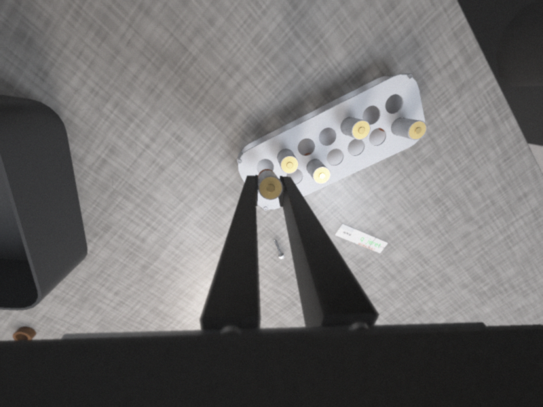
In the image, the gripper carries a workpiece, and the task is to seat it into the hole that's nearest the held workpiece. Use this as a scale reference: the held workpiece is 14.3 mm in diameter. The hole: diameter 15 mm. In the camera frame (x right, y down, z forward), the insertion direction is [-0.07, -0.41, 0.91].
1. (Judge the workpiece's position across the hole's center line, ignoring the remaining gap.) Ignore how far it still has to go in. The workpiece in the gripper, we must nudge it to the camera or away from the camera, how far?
To the camera, 2 mm.

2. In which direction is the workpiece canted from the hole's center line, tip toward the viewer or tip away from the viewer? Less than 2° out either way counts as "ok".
Away

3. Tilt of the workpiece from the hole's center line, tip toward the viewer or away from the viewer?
Away
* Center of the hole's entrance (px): (265, 167)
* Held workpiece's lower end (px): (266, 177)
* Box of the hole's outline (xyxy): [256, 158, 273, 175]
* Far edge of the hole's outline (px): (266, 175)
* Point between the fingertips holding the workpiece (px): (268, 185)
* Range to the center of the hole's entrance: 21.4 cm
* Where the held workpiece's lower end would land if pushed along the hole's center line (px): (265, 169)
